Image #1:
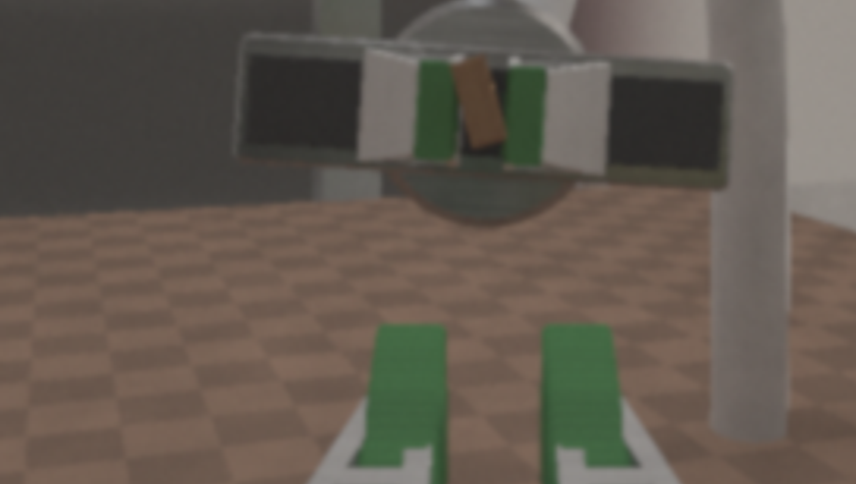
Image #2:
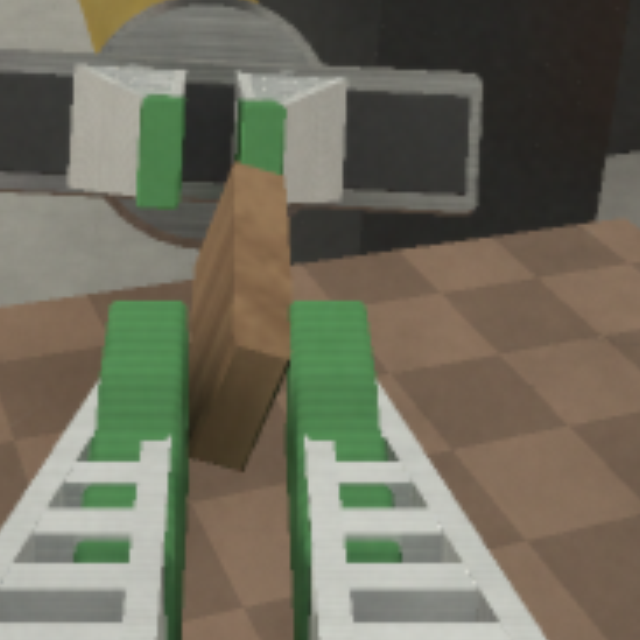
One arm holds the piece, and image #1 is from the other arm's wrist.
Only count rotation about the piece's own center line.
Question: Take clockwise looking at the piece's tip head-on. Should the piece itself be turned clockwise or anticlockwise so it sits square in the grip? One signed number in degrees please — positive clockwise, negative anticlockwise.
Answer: 19
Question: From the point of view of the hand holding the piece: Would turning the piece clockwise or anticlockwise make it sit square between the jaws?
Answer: Anticlockwise
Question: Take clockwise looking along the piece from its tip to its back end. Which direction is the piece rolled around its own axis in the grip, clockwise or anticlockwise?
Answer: Anticlockwise
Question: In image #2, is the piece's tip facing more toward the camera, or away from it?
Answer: Away
